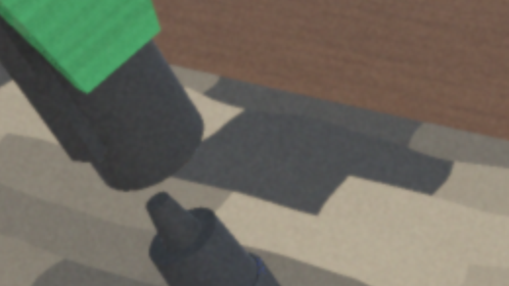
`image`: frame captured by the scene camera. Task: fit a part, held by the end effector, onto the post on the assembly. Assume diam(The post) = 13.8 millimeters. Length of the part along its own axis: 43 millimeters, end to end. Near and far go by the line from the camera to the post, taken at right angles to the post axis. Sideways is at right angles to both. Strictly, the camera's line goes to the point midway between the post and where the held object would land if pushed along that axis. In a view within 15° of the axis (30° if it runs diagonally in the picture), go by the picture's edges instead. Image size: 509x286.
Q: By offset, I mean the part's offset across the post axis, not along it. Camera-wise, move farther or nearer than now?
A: Farther
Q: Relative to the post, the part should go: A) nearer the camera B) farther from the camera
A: B
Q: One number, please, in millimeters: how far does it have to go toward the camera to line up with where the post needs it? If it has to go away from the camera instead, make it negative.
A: -4.0 mm
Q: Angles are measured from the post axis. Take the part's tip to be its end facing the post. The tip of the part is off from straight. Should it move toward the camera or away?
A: toward
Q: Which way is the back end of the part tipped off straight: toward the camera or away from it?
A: The back end is tipped toward the camera.
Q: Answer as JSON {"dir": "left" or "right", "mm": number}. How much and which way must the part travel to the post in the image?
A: {"dir": "left", "mm": 4.2}
